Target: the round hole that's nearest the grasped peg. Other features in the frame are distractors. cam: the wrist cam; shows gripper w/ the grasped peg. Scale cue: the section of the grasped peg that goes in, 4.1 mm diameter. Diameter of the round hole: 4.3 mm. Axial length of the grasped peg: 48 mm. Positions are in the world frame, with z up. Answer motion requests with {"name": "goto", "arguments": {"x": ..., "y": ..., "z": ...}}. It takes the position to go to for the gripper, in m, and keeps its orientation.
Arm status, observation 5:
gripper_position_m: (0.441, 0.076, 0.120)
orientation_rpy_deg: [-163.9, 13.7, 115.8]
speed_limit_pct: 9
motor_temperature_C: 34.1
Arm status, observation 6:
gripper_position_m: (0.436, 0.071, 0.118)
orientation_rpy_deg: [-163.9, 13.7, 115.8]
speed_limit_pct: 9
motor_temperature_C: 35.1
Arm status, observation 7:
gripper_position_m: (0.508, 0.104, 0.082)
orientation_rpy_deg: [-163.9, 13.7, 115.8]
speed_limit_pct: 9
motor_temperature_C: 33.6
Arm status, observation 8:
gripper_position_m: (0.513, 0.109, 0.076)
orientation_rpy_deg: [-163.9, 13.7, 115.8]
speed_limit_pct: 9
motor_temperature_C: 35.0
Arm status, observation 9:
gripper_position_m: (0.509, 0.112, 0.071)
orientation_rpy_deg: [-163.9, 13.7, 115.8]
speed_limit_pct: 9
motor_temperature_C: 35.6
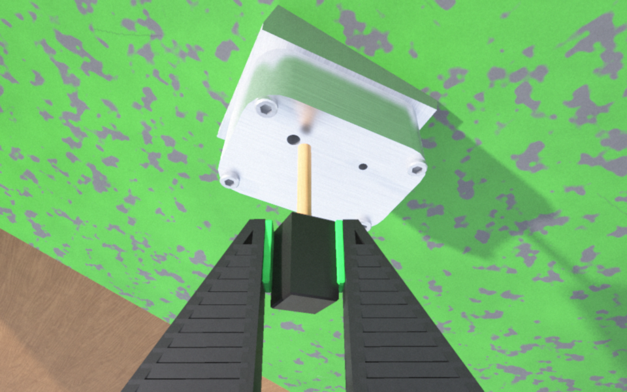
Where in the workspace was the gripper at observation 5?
(0.441, 0.076, 0.120)
